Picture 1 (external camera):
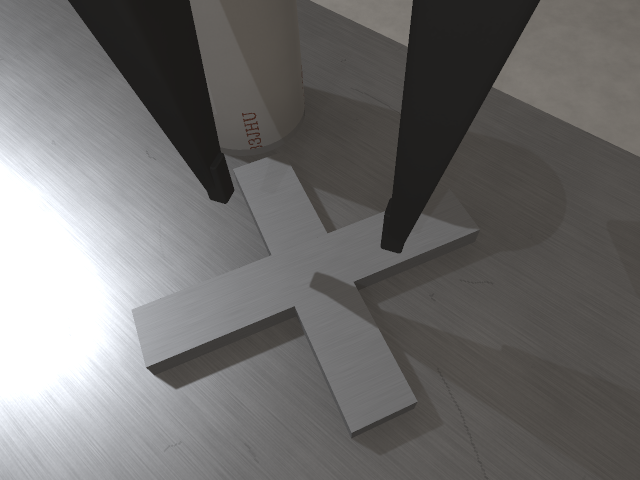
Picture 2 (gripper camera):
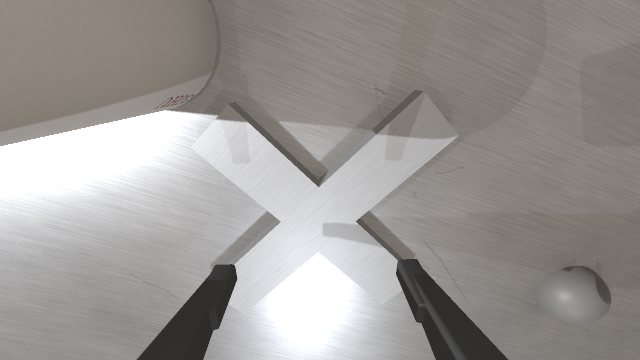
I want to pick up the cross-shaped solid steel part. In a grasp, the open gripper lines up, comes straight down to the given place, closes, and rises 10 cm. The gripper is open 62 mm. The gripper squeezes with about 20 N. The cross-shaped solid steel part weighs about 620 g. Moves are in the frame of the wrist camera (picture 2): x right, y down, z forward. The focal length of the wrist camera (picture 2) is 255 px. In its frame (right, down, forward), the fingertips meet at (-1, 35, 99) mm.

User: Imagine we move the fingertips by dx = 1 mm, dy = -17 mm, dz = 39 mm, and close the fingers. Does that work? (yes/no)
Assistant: yes

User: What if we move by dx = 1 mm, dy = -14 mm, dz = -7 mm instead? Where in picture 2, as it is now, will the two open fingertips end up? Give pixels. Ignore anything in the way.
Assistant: (234, 240) and (405, 235)

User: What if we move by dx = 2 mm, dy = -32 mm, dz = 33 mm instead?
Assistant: (261, 185) and (380, 183)

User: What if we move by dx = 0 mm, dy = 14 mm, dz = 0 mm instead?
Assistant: (236, 307) and (396, 301)

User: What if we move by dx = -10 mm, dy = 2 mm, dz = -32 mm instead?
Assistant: (159, 322) and (396, 314)
